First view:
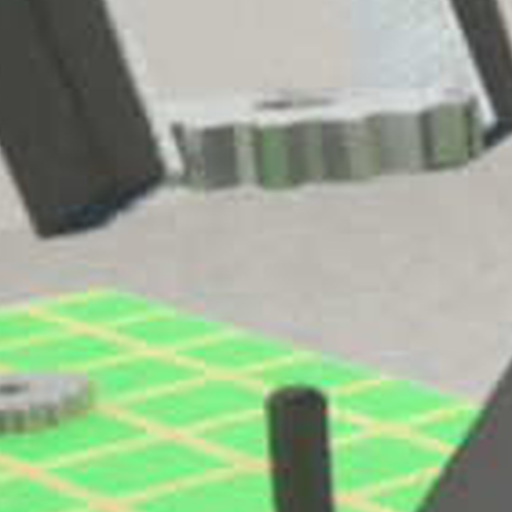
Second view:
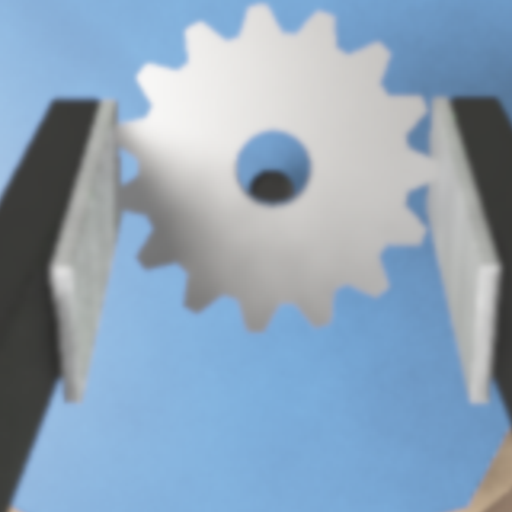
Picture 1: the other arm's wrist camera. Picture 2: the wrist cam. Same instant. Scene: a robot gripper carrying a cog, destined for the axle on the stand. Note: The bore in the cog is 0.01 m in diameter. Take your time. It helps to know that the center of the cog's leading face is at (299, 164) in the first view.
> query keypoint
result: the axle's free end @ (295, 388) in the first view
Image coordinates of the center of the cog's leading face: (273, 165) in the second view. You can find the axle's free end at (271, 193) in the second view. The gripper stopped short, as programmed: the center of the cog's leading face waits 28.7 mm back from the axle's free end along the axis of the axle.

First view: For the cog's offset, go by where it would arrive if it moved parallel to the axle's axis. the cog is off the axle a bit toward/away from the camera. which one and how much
toward, 3 mm

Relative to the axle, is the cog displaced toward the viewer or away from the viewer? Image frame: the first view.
Toward the viewer

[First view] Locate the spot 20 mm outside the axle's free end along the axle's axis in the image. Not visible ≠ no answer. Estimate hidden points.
(283, 230)

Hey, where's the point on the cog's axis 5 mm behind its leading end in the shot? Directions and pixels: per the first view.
(295, 122)

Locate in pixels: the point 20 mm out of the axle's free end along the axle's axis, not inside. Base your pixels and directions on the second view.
(272, 195)

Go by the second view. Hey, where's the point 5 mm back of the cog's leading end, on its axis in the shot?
(273, 167)

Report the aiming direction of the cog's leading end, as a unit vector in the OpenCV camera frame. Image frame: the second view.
[0.01, 0.03, 1.00]

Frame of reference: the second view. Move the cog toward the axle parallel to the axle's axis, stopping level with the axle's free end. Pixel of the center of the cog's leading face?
(271, 166)

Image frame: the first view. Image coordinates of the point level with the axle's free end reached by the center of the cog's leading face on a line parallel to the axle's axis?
(316, 394)
